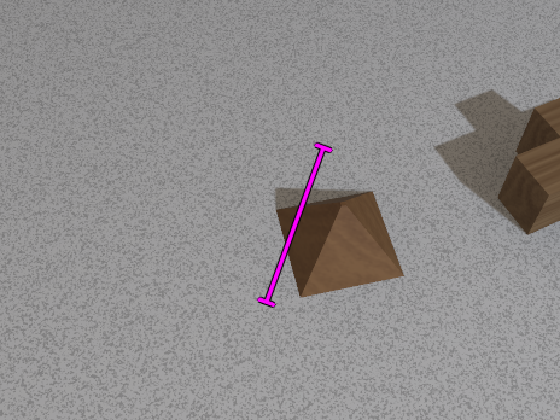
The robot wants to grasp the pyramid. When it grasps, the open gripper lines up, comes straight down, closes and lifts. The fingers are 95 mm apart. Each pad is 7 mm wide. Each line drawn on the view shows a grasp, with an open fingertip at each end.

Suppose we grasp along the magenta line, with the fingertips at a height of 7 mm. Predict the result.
It slips out of the fingers as they lift.
